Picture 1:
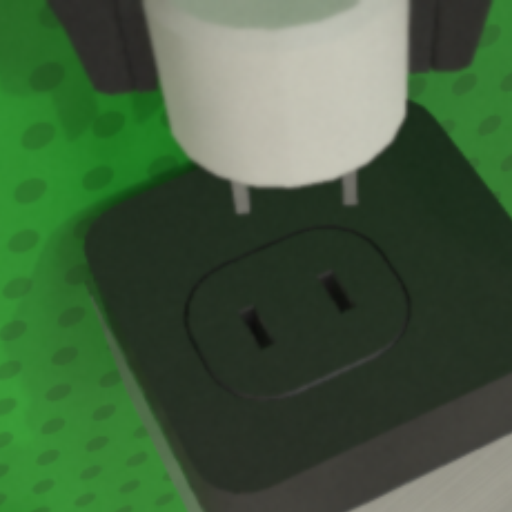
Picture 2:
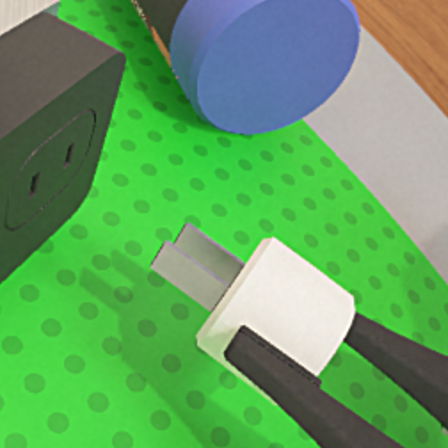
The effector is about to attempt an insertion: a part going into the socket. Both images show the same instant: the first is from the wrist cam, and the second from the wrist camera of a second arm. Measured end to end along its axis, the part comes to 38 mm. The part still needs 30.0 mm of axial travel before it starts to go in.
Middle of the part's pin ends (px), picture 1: [295, 190]
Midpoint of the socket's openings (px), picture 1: [296, 308]
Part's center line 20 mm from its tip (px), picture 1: [284, 76]
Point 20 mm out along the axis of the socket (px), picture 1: [287, 225]
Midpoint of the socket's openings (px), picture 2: [52, 170]
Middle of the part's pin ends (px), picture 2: [168, 243]
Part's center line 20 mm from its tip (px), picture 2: [249, 301]
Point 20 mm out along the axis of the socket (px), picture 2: [127, 221]
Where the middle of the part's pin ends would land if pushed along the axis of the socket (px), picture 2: [52, 163]
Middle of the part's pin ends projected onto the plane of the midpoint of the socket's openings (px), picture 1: [308, 320]
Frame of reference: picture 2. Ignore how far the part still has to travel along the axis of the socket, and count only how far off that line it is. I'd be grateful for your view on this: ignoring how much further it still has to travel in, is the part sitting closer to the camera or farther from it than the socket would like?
closer
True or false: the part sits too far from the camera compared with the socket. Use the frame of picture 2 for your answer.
False
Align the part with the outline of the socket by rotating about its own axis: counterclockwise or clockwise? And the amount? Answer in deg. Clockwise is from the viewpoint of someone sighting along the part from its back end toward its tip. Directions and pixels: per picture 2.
23.5° counterclockwise
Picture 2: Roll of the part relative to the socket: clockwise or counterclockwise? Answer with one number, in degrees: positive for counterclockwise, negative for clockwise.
-23.5
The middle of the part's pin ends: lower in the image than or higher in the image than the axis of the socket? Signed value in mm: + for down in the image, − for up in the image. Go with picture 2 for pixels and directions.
-1
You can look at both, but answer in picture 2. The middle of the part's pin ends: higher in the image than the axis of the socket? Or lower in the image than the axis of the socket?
Higher
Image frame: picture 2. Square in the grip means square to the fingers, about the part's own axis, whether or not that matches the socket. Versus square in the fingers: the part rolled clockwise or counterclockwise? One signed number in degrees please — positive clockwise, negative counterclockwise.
0.0
